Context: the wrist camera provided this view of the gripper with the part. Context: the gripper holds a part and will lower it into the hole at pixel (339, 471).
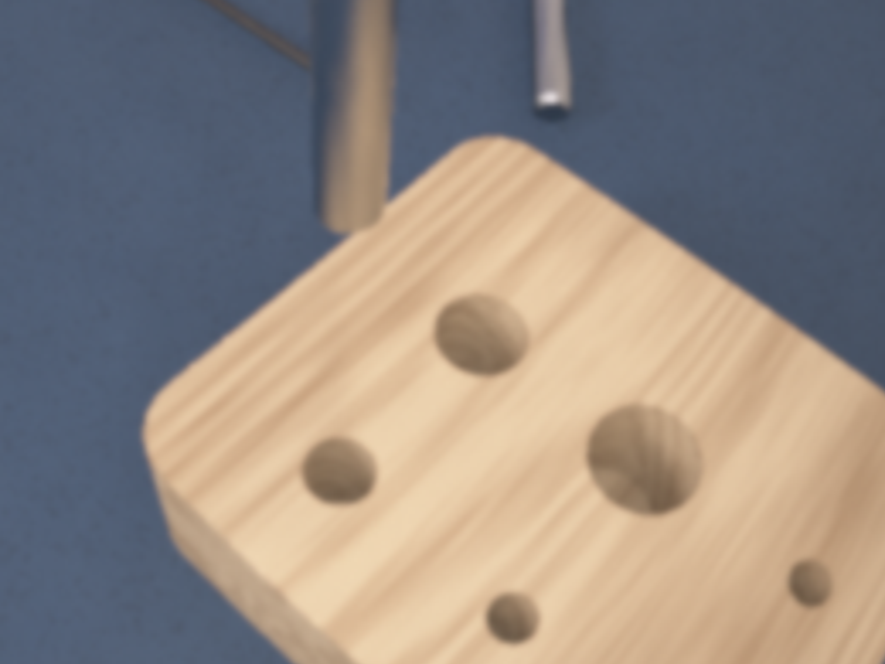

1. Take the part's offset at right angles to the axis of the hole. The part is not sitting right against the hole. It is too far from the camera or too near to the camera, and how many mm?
Too far from the camera, by 26.4 mm.
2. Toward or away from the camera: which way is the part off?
Away from the camera
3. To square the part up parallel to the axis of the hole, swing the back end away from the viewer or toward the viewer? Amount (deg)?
2° away
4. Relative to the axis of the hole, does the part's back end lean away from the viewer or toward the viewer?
Toward
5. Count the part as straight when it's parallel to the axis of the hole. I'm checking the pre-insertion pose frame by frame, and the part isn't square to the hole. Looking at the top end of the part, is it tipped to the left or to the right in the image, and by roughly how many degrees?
To the left, about 2°
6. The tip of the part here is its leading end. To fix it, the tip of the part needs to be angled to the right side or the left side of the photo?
It needs to be angled to the left side.
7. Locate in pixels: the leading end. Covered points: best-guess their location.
(349, 210)
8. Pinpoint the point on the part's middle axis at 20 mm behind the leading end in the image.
(351, 109)
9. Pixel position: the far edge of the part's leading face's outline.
(351, 190)
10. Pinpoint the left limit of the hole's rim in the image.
(301, 467)
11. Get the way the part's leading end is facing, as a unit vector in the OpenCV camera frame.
[0.04, 0.65, 0.76]
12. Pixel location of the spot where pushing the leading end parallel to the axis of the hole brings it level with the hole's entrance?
(340, 316)
